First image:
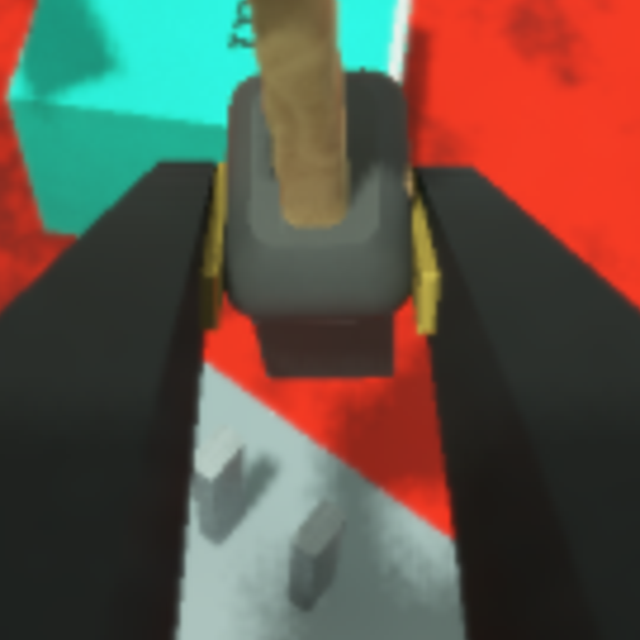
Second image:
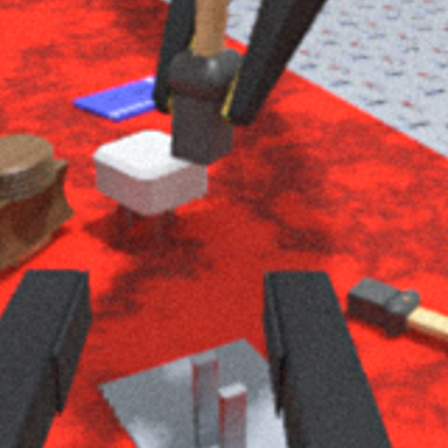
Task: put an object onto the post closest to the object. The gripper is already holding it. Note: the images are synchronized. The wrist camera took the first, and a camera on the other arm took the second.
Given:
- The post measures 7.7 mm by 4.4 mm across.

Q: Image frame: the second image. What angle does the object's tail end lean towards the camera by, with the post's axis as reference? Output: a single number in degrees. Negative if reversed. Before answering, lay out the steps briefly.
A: If it were straight, the object would be seen about 68° from end-on
It's seen about 68° from end-on
Its tail end leans 68 - 68 = 0°
=> 0

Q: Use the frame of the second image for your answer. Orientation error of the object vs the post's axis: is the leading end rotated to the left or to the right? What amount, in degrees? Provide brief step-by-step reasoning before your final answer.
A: Leading end at [201, 153]
30 mm back along its center line: [210, 34]
If it were straight, that would be at [197, 34]
The difference has a component of 13.5 px to the right
At about 4.24 px/mm, that's 13.5 / 4.24 = 3.2 mm
Its tail end leans asin(3.2 / 30) = 6° that way, so its leading end points to the left
=> 6° left

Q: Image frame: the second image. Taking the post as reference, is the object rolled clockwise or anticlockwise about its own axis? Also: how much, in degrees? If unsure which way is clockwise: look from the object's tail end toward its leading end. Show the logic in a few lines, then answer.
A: Across its leading end, its midline runs from [181, 148] to [221, 158]
Matched to the post, that would run from [191, 145] to [211, 162]
So it's rolled about 37° anticlockwise
=> 37° anticlockwise

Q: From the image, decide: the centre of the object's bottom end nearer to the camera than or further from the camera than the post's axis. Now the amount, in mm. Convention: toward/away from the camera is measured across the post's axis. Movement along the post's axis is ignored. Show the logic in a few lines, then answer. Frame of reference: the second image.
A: The second image: leading end at [201, 153], post at [204, 358]
The first image: leading end at [330, 301], post at [319, 527]
Let g be the gap along the axis, d the offset away from the second image's camera, and s the offset to the right in the second image
s ≈ 0.9 mm
In the second image it looks 52.2 mm out along the axis: 0.8 g + 0.6 d = 52.2
In the first image it looks 19.8 mm out along the axis: 0.28 g - 0.79 d - 0.54 s = 19.8
Solving: g = 66.8 mm, d = -2.0 mm
=> 2.0 mm nearer

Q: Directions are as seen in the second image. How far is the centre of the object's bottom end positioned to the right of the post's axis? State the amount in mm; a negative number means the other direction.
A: 0.9
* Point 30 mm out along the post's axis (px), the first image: [330, 454]
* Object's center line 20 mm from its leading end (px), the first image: [318, 199]
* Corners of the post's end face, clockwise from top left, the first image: [323, 496], [349, 515], [315, 558], [289, 539]
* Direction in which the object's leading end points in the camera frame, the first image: [0.08, 0.45, 0.89]
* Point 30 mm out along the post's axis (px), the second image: [201, 273]
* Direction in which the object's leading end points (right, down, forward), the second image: [-0.07, 0.84, 0.54]
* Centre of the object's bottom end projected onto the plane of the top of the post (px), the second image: [207, 362]
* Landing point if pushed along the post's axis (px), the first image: [306, 517]

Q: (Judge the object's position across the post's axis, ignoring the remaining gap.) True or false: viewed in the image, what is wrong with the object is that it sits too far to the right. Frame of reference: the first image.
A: False

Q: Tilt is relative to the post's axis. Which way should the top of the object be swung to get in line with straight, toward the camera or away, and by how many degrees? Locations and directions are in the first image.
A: Away from the camera, 4°

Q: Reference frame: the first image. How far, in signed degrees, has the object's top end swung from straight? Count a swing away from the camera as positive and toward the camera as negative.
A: -4°
